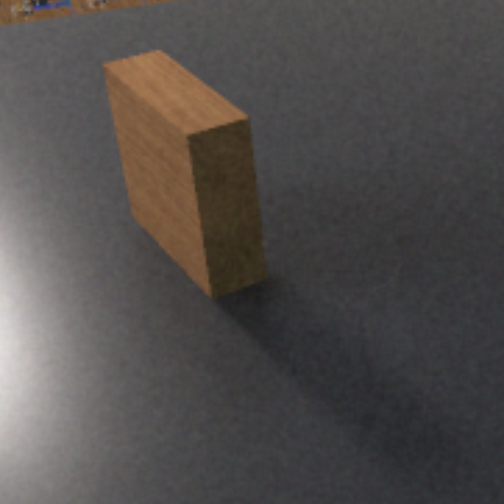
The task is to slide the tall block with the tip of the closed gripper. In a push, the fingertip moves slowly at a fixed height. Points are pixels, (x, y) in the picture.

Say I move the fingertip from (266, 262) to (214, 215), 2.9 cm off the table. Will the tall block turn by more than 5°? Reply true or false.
false
